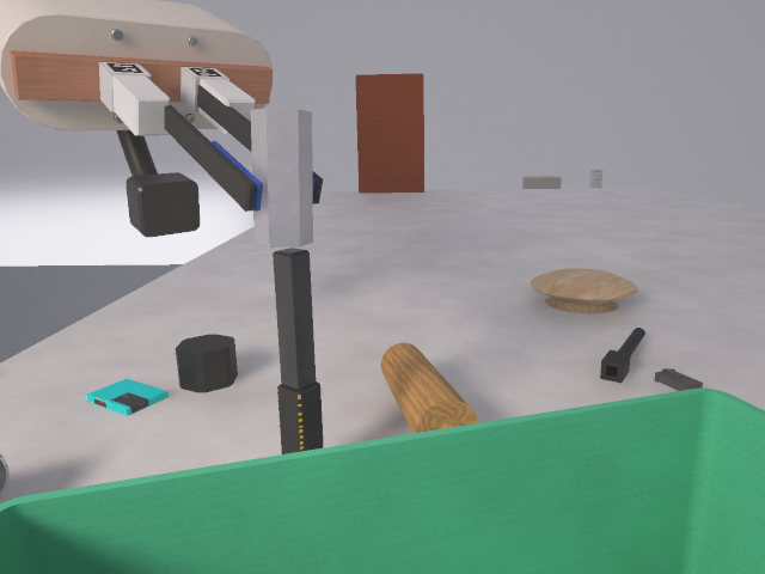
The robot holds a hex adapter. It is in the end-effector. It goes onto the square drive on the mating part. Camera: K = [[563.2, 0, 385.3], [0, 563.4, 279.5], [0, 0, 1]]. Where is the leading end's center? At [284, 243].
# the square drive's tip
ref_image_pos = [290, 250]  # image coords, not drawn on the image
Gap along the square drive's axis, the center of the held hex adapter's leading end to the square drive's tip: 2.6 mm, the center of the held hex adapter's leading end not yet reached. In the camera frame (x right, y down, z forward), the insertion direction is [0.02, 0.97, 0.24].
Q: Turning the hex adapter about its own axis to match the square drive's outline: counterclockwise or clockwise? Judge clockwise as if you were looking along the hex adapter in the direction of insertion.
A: Counterclockwise

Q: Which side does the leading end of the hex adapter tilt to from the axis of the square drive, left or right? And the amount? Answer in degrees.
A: 2 deg left

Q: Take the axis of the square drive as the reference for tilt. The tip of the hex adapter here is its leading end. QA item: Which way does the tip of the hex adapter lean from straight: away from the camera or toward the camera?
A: The tip leans 2° toward the camera.

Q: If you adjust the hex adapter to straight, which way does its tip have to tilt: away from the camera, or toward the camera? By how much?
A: Away from the camera, 2 degrees

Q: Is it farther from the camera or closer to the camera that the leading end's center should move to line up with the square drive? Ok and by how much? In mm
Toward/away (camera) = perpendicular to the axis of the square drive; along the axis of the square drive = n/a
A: Unclear from this view: probably between 7.0 mm closer and 3.0 mm farther. I'd look again from closer, or from another side.
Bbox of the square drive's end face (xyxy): [274, 247, 307, 253]
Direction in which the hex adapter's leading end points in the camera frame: [-0.02, 0.98, 0.20]
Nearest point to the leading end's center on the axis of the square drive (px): [290, 243]
